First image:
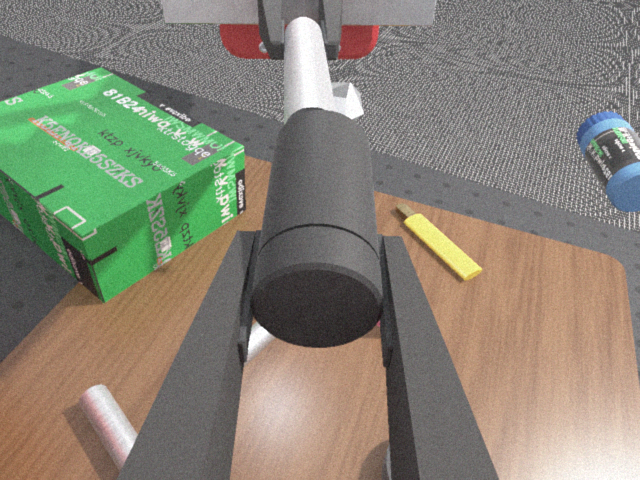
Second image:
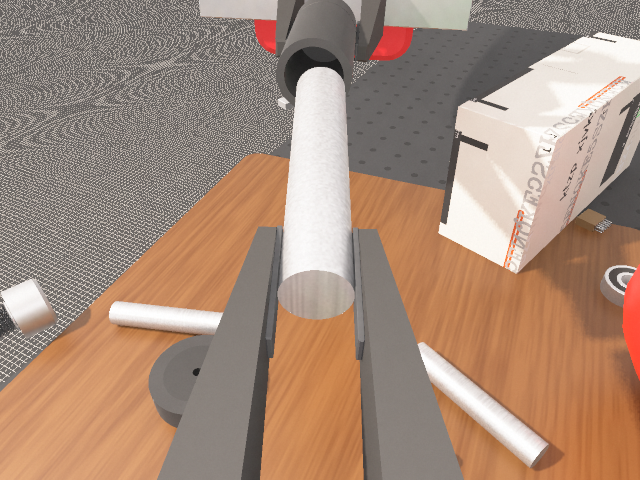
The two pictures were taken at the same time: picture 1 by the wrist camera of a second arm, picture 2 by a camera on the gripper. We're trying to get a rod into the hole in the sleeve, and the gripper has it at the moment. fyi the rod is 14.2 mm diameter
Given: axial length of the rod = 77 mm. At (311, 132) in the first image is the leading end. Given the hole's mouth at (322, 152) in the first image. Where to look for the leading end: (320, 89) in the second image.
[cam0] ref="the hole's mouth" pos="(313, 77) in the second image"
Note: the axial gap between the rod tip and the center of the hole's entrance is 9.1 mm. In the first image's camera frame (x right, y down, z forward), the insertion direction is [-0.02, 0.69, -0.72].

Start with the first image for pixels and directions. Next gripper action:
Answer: Tilt the rod's tail end 4° right and 5° toward the camera, pivoting on its leading end. Shift the rod 3 mm right. Then push it straight in.
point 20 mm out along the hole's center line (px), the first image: (323, 110)
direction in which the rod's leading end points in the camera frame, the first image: [0.05, 0.62, -0.78]
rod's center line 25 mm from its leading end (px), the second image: (319, 137)
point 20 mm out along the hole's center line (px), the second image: (307, 104)
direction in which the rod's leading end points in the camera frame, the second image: [0.01, -0.70, 0.72]
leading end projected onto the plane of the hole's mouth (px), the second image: (323, 77)
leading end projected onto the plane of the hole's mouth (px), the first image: (310, 152)

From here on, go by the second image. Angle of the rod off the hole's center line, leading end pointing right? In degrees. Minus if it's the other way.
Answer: -5

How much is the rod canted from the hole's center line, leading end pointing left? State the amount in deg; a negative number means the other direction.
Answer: 5

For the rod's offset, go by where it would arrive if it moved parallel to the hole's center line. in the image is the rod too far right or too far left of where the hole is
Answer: too far right

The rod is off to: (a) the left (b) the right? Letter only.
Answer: b

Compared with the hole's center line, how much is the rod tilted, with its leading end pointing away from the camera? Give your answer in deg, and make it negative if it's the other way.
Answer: -4

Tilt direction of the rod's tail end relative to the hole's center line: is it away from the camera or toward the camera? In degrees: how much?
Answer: 4° away
